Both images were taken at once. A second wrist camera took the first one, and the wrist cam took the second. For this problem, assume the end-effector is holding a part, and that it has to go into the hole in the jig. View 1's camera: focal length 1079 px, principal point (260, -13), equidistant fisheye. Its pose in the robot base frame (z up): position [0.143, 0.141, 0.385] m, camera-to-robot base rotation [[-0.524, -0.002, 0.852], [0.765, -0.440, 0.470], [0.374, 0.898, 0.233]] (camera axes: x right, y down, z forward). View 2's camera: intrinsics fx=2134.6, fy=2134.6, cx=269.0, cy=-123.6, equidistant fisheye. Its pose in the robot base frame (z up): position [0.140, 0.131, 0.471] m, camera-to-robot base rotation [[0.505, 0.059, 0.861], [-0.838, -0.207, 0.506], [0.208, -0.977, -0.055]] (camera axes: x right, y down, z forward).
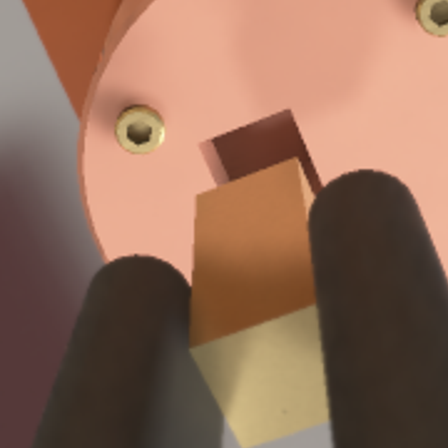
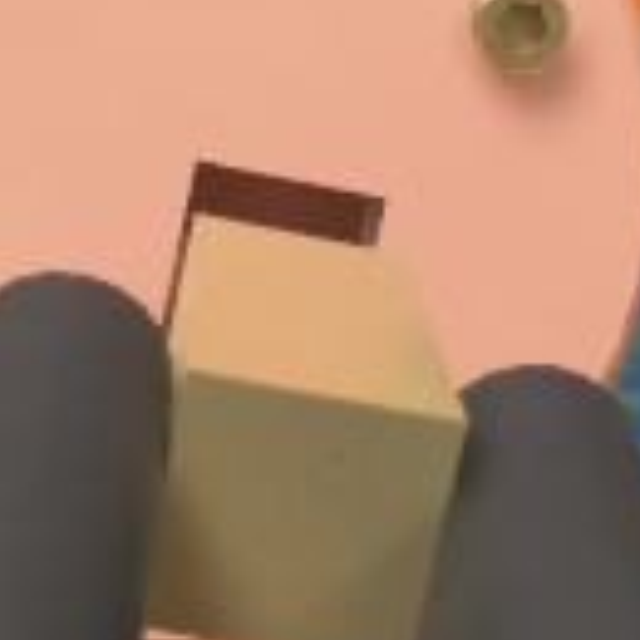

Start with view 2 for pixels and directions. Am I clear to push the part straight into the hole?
Yes. It's lined up and straight, so push it straight in.

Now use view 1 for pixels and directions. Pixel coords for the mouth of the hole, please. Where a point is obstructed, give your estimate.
(262, 168)

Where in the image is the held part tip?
(266, 220)

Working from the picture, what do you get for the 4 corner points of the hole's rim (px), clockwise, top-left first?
(197, 143), (289, 107), (325, 191), (235, 226)

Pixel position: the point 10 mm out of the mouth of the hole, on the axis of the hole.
(265, 201)

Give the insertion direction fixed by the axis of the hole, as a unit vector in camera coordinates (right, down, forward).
[-0.04, -0.24, 0.97]

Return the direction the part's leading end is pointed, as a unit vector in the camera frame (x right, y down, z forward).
[-0.04, -0.24, 0.97]

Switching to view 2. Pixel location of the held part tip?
(278, 335)

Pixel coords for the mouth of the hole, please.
(271, 272)

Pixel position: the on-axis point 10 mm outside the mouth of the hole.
(274, 311)

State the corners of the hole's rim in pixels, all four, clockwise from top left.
(195, 159), (387, 198), (345, 381), (156, 343)

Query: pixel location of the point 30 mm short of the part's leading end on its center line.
(296, 510)

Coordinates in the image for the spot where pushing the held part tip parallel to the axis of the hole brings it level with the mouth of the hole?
(272, 271)

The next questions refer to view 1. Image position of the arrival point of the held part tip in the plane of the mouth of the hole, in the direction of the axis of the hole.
(261, 168)
